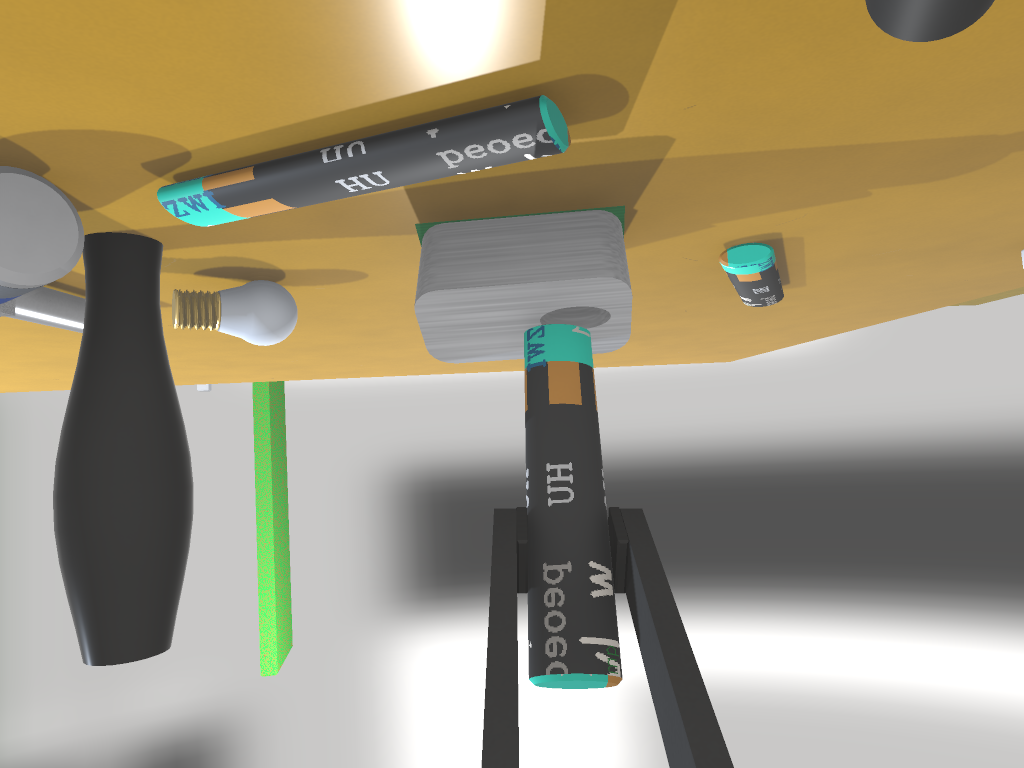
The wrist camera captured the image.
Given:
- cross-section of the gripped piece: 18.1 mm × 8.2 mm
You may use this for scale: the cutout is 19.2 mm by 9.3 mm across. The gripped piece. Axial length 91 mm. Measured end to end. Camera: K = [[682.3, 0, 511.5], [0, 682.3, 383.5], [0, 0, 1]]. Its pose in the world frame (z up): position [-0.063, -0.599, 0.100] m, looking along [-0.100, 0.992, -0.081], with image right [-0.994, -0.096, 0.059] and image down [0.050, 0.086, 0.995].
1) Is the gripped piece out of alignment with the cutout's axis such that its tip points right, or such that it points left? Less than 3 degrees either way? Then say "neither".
neither
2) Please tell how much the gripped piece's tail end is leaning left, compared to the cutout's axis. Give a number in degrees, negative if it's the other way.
0
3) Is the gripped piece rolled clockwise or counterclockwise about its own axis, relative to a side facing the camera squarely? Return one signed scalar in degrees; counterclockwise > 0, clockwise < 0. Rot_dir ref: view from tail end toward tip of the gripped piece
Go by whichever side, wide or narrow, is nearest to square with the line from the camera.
-5
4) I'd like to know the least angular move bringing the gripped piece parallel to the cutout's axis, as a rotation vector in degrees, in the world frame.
[0, 0, 0]
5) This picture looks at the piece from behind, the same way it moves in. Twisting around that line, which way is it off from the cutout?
Clockwise.
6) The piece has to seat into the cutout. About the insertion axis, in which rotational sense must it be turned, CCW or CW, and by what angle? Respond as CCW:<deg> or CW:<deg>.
CCW:6
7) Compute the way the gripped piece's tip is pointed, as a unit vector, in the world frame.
[-0.10, 0.53, -0.84]
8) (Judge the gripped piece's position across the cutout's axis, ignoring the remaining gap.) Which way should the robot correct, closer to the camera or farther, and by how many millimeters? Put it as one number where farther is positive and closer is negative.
-1.9 mm
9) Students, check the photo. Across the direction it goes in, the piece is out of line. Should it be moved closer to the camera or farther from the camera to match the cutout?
Closer
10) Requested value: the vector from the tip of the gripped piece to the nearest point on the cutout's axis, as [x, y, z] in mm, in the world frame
[-4.8, -2.5, -1.0]
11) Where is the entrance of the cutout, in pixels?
[575, 318]
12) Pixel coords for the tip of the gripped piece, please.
[557, 331]
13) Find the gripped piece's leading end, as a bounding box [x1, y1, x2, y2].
[528, 323, 585, 338]
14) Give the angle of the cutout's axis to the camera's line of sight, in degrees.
47 degrees
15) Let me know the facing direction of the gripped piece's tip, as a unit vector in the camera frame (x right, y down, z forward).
[0.00, -0.79, 0.61]
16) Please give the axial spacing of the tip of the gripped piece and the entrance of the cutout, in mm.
2.5 mm
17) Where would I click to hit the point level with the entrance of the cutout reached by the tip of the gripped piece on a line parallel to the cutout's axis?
[556, 324]
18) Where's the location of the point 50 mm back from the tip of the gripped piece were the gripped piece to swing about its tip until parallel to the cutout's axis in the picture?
[565, 495]
